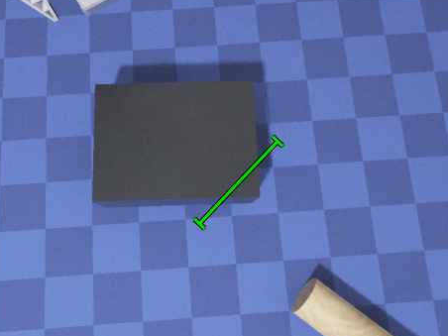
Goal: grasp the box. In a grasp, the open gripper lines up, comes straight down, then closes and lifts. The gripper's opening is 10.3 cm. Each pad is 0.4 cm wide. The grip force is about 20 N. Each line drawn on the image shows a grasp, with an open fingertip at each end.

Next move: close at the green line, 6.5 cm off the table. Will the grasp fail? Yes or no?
Yes
